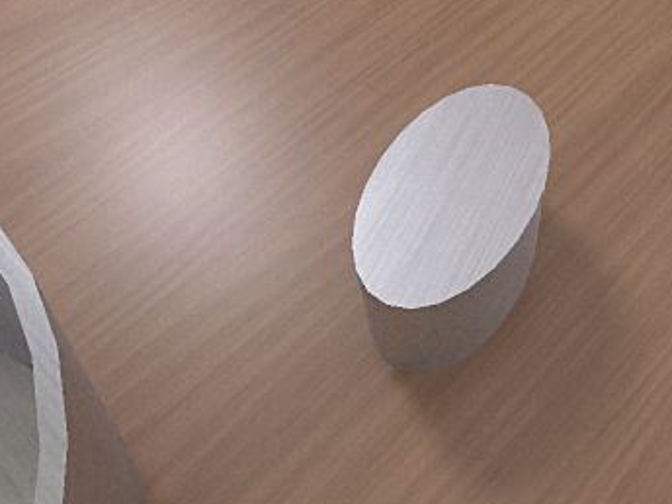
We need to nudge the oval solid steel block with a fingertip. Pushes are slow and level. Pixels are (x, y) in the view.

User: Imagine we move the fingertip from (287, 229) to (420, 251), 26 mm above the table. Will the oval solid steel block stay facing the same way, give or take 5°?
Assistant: No.
